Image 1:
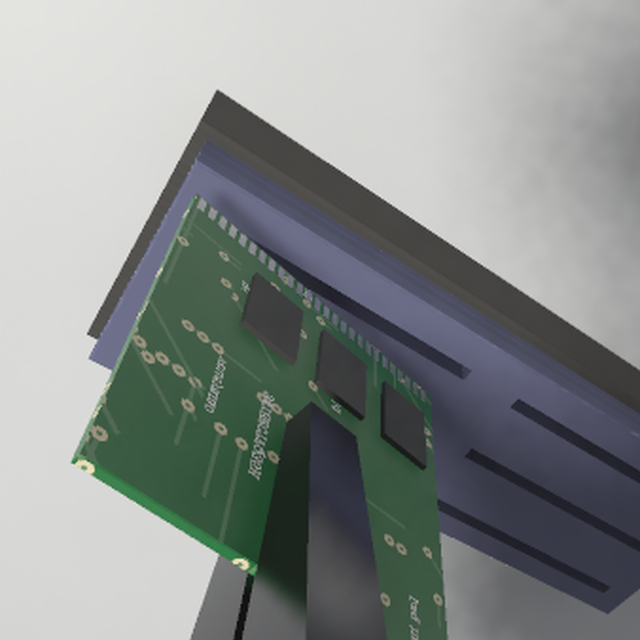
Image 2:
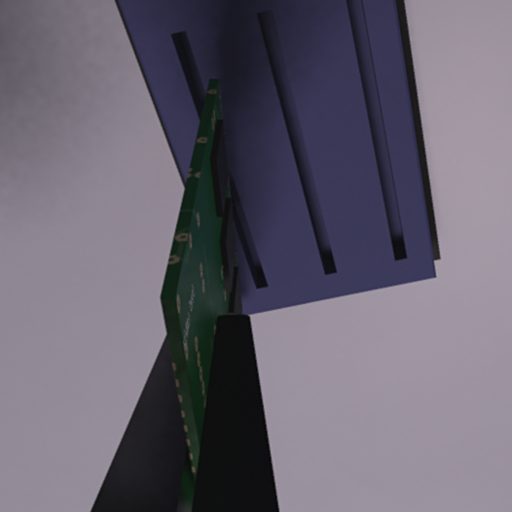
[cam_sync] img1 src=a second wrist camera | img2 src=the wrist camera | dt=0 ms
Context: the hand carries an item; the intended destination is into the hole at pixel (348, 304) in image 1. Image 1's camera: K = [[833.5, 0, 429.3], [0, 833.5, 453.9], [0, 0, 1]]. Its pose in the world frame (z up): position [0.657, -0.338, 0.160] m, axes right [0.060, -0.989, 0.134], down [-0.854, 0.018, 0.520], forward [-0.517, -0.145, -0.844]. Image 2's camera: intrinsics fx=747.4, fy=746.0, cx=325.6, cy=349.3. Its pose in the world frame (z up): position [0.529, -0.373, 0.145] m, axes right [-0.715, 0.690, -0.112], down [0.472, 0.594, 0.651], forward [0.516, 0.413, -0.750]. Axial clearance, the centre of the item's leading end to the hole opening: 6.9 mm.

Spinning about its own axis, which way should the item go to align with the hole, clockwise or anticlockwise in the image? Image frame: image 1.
It should go anticlockwise.
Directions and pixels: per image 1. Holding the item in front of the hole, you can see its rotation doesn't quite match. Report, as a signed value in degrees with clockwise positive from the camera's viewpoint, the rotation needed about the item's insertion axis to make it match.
-11.6 degrees
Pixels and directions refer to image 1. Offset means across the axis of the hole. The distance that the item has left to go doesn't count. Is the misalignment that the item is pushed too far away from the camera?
No
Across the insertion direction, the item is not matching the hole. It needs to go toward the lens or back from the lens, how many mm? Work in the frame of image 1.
Back from the lens, 3 mm.
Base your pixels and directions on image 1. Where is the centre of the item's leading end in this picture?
(320, 305)
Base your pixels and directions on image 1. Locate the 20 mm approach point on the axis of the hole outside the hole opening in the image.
(344, 364)
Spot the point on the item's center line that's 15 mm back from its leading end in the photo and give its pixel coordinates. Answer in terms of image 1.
(315, 352)
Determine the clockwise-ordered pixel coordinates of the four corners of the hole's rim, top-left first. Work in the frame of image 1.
(214, 216), (472, 370), (463, 380), (207, 229)
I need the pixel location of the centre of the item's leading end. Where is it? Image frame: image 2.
(229, 218)
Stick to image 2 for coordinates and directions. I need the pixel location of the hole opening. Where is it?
(225, 175)
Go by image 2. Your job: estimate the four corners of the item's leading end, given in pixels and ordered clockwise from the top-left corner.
(210, 82), (219, 82), (244, 325), (236, 326)
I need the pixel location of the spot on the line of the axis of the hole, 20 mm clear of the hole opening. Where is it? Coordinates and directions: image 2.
(217, 226)
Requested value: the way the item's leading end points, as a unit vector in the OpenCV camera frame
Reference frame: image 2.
[-0.04, -0.63, 0.78]
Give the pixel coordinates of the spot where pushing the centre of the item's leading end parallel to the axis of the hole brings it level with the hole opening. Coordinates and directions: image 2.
(231, 201)
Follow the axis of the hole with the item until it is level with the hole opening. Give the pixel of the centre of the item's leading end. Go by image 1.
(323, 286)
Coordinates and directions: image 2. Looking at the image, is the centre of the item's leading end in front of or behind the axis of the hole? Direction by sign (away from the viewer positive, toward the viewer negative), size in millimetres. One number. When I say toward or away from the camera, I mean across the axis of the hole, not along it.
5
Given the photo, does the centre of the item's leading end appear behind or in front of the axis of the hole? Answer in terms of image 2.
behind
